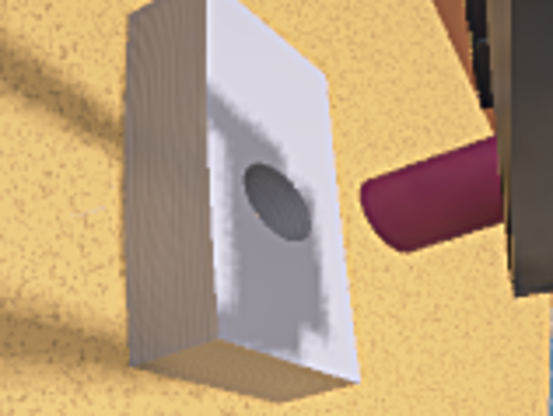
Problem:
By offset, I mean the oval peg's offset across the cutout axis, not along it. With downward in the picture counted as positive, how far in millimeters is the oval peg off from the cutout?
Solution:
+9.0 mm
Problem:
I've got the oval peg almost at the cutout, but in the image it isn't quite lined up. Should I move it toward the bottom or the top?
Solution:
top
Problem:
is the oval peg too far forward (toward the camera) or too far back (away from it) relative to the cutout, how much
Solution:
too far forward, 4.4 mm
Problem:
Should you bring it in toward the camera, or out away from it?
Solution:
Out away from it
